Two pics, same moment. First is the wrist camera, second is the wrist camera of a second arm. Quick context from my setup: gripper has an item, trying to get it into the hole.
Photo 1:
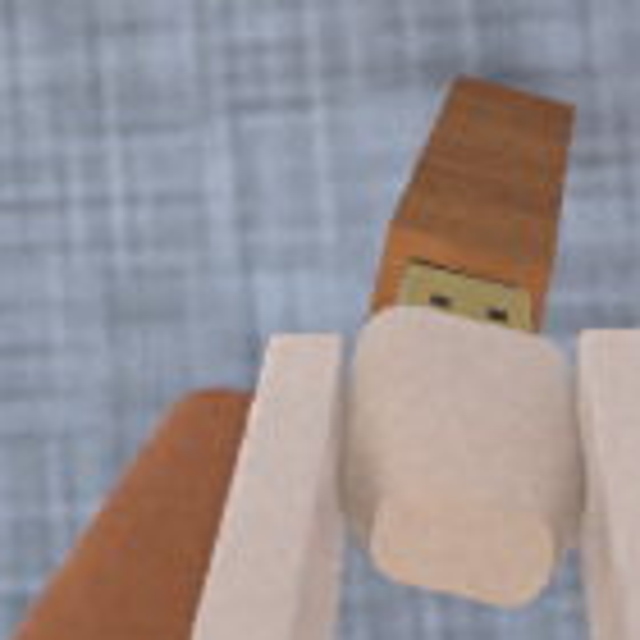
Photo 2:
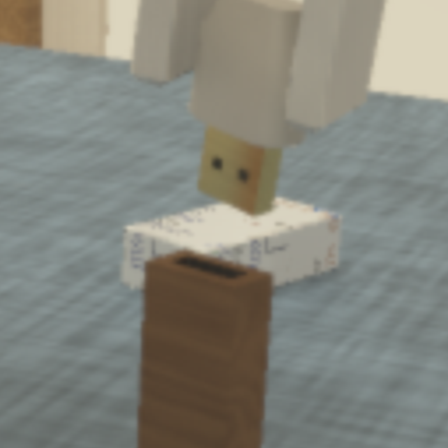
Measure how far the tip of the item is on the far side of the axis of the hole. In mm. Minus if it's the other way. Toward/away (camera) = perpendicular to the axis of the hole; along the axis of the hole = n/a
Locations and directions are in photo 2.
3.3
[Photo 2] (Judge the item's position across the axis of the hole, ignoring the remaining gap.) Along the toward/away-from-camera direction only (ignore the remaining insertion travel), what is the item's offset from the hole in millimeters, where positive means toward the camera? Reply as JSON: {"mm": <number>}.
{"mm": -3.3}
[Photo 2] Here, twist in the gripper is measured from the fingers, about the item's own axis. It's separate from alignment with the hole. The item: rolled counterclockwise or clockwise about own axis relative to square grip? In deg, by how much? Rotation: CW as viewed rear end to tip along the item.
Clockwise, 15 degrees
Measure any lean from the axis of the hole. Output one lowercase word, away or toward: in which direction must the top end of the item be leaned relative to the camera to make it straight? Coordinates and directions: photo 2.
away
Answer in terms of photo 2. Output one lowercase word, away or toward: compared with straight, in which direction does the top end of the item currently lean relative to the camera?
toward
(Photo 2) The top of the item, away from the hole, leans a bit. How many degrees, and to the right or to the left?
5° to the right
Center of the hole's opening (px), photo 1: (459, 294)
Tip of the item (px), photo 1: (462, 297)
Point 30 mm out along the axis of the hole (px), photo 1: (408, 474)
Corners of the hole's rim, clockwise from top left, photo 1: (407, 256), (522, 288), (512, 333), (397, 301)
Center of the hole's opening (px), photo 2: (209, 267)
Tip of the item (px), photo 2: (234, 201)
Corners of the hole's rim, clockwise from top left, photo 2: (168, 261), (187, 255), (249, 273), (231, 279)
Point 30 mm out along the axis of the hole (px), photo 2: (220, 71)
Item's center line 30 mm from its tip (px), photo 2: (264, 9)
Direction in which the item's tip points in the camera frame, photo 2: [-0.15, 0.87, 0.47]
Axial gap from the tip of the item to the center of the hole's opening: 9.7 mm
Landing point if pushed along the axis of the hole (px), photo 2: (230, 262)
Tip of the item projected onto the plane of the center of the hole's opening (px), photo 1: (475, 252)
